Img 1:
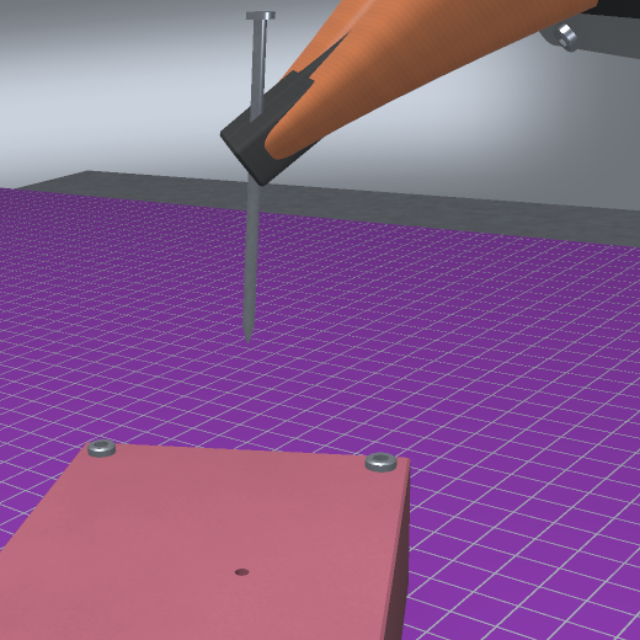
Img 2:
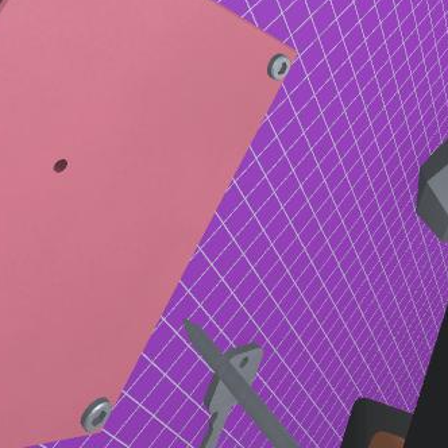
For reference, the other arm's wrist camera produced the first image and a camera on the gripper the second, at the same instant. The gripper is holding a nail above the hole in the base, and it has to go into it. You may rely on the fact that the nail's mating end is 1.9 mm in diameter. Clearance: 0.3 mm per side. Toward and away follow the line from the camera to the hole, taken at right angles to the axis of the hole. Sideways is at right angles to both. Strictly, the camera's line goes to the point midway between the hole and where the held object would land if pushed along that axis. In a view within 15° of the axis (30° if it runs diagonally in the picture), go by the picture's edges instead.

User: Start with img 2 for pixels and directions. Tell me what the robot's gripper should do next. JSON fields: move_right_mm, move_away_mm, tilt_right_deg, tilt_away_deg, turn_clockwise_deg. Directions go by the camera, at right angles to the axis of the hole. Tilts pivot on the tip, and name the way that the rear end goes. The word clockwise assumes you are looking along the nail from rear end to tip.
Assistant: {"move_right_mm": 2.2, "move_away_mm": 1.3, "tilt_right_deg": 3, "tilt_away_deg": 3, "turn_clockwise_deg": 0}
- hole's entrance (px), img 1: (241,572)
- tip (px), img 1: (247,343)
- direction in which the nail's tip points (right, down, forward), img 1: [0.02, 0.94, 0.35]
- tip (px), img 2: (183,318)
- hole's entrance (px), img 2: (60,165)
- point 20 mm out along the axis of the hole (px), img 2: (118,225)
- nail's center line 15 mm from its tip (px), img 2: (253,405)
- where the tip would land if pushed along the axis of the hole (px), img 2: (45,171)
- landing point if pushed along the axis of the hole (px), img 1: (255,569)
